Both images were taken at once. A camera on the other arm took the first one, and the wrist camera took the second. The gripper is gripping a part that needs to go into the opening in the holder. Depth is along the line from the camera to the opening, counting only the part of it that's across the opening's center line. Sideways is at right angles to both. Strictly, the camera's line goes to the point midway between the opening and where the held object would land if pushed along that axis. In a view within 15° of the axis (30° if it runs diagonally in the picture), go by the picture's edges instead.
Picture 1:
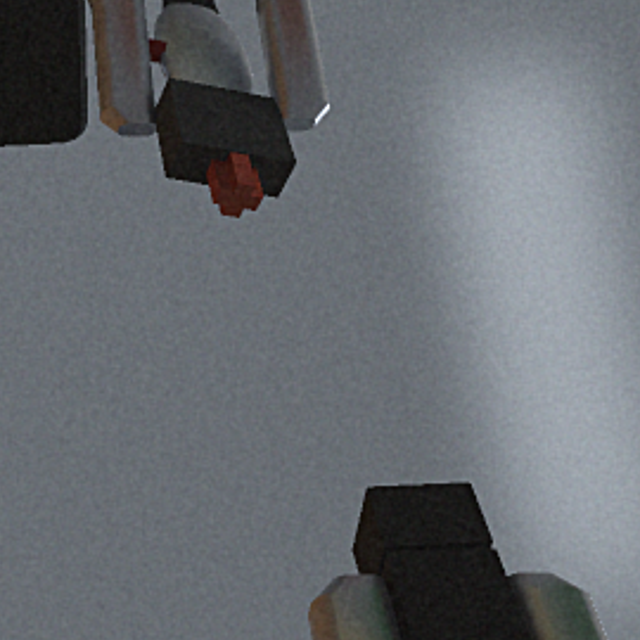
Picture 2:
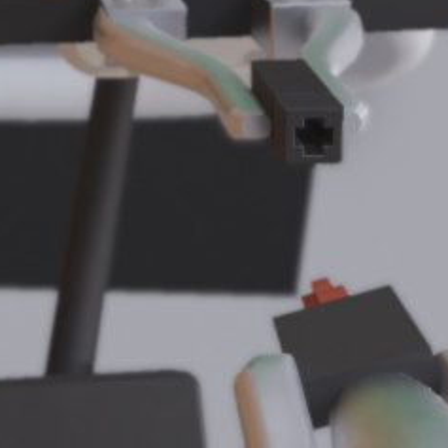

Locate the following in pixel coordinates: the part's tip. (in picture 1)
[238, 200]
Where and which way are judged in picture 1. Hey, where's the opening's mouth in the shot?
[408, 513]
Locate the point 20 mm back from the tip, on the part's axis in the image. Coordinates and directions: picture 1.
[210, 89]
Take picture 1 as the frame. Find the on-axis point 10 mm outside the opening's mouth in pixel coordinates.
[378, 421]
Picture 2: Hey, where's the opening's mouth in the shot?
[313, 137]
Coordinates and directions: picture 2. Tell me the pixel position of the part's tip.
[323, 297]
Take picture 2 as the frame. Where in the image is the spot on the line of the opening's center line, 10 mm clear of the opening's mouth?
[333, 164]
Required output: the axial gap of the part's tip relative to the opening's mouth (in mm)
36.9
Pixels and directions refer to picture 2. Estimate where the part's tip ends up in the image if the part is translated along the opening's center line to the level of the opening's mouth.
[254, 166]
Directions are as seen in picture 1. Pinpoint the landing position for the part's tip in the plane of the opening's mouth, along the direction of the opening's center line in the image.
[315, 486]
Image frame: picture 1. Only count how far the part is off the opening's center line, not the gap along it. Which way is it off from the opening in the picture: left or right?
Left
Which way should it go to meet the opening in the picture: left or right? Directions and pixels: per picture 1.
Right
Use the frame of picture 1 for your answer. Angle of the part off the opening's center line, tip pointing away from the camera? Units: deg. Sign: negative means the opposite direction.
0.9
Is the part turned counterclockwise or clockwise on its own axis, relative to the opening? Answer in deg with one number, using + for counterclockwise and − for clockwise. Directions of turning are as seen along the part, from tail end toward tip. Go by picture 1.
15.8
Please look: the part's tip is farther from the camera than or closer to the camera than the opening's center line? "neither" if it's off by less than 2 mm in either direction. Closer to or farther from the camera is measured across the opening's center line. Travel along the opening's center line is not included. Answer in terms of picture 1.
Closer
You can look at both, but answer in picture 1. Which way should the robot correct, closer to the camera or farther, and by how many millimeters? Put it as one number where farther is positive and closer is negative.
+7.3 mm
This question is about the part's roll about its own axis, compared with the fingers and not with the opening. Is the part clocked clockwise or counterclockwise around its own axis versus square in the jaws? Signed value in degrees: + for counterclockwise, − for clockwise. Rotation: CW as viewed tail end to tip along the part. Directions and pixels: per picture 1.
15.8
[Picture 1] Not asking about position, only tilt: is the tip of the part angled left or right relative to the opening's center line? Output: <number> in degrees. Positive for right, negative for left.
-0.8
